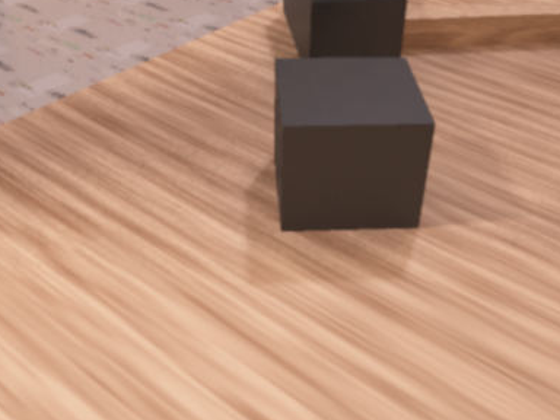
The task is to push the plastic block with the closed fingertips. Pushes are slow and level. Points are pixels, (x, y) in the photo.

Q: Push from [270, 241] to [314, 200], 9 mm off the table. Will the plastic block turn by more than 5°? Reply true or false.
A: true
